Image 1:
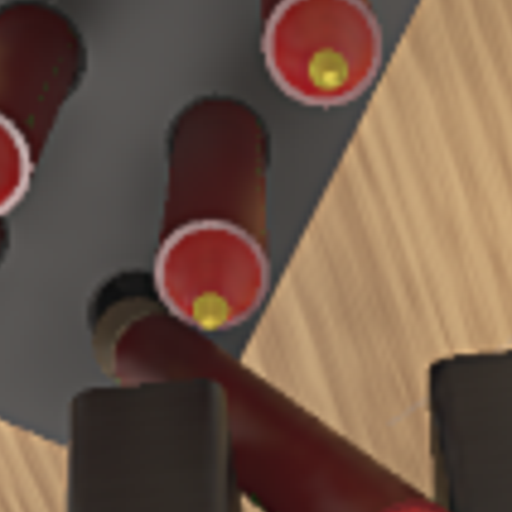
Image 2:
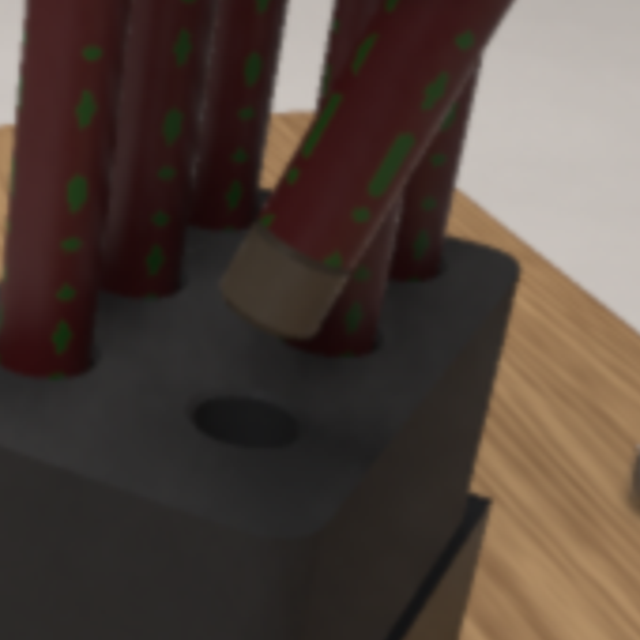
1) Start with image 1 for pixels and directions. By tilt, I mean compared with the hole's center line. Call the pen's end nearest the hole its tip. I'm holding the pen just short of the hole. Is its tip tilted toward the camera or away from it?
Away from the camera.
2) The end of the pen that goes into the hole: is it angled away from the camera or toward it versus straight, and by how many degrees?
Away from the camera, 8°
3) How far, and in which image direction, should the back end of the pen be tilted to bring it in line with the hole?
19° to the left
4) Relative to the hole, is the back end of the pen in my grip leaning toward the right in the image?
Yes
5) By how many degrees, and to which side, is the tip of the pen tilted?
19° to the left
